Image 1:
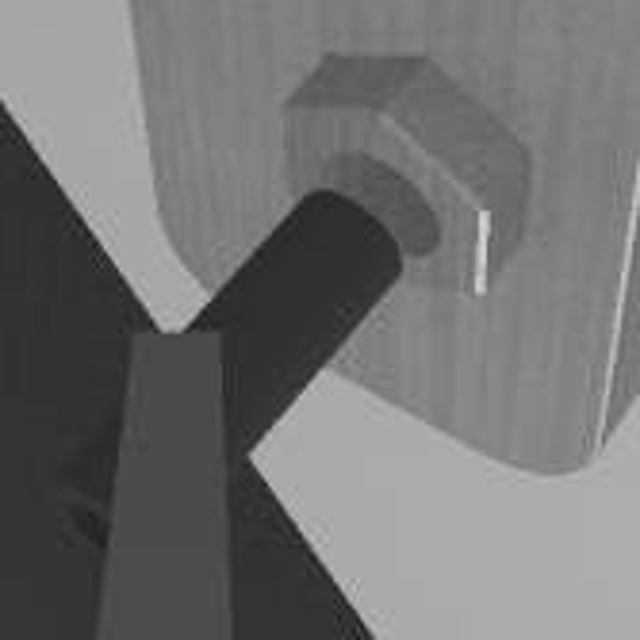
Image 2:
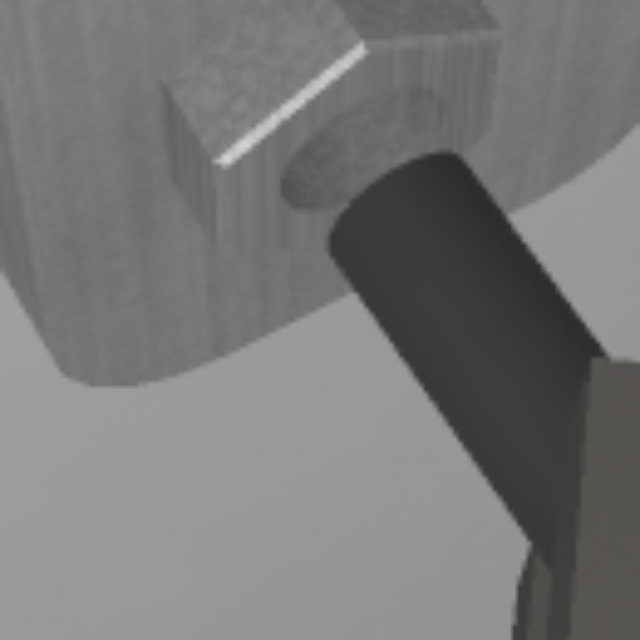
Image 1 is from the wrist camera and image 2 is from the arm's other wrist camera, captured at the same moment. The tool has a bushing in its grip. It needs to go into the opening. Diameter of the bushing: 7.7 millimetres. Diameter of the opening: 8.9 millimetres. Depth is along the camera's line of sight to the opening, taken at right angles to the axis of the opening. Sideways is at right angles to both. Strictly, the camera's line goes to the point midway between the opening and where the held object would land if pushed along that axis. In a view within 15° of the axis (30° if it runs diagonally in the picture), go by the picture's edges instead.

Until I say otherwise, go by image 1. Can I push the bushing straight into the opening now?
Yes. It's lined up and straight, so slide it straight in.
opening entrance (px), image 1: (379, 204)
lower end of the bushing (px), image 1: (351, 237)
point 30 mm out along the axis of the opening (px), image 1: (84, 566)
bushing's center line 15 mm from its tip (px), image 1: (201, 408)
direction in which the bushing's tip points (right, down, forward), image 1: [0.59, -0.64, 0.50]
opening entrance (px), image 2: (363, 149)
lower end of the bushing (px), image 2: (397, 208)
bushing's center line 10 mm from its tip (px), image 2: (514, 370)
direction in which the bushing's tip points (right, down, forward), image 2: [-0.58, -0.72, 0.37]
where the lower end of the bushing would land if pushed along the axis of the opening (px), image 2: (362, 154)
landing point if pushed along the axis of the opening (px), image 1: (380, 201)
